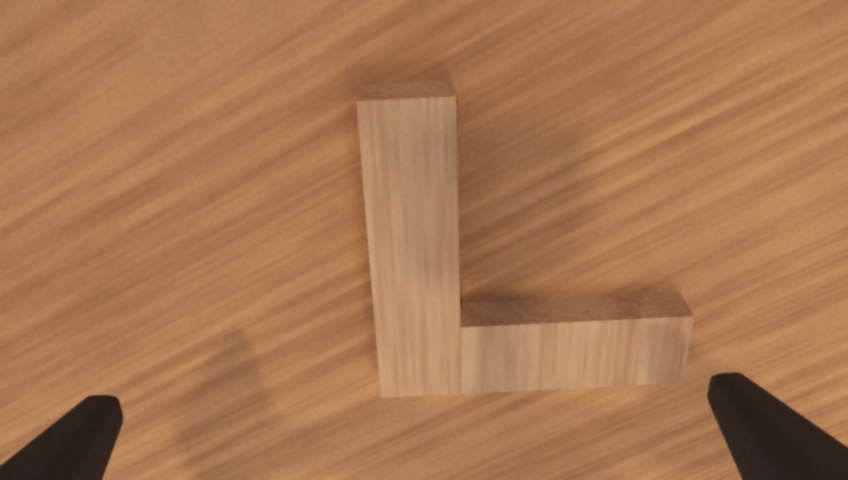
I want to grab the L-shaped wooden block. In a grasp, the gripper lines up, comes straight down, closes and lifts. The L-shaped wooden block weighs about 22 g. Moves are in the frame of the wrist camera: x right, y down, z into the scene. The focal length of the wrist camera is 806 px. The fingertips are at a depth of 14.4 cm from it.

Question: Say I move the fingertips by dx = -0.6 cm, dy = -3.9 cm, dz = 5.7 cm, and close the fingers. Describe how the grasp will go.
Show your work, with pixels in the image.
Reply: Open fingertips: (184, 202) and (606, 188)
Their height above the table: 0.3 cm
Way in: clear.
The fingers overlap it by 0.9 cm from their tips.
Width at the pads: 2.2 cm
Once gripped, the pads press on it head-on.
Weight: about 22 g
Center of mass: (482, 291), 3.3 cm horizontally from the middle of where it's gripped
The pads can hold that.
Answer: It's held firmly, and lifts cleanly.

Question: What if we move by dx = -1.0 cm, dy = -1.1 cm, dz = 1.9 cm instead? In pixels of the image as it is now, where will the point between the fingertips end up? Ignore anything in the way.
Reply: (368, 324)

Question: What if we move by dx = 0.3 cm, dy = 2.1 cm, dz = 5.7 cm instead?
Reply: (430, 438)

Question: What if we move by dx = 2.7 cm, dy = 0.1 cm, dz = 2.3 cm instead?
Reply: (548, 379)

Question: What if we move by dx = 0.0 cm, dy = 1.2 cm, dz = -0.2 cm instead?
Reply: (416, 465)
